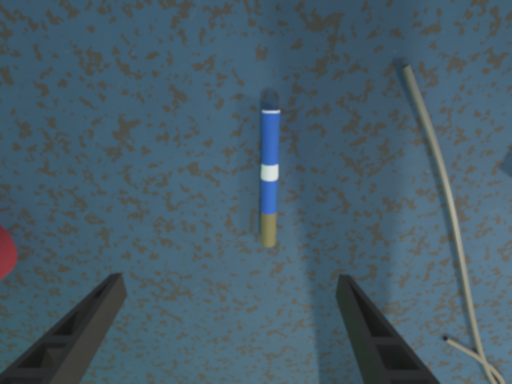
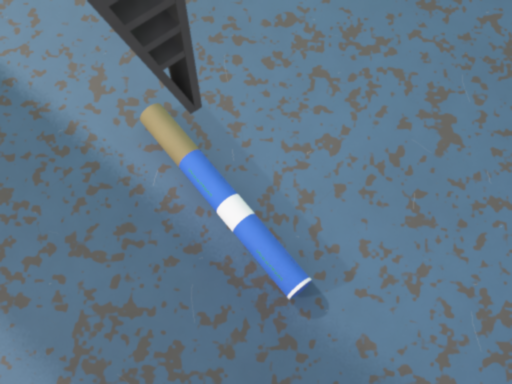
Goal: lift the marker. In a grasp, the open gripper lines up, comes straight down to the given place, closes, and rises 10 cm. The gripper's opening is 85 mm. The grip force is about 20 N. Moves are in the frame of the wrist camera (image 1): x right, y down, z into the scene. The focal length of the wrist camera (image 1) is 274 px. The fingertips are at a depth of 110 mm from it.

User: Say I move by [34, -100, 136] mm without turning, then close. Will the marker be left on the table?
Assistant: No.

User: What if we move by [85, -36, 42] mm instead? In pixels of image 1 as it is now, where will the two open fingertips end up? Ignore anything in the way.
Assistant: [314, 194] and [468, 195]

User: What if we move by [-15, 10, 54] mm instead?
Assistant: [143, 271] and [285, 271]

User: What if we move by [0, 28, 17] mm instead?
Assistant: [142, 333] and [326, 334]

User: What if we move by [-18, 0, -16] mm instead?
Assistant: [49, 300] and [298, 301]
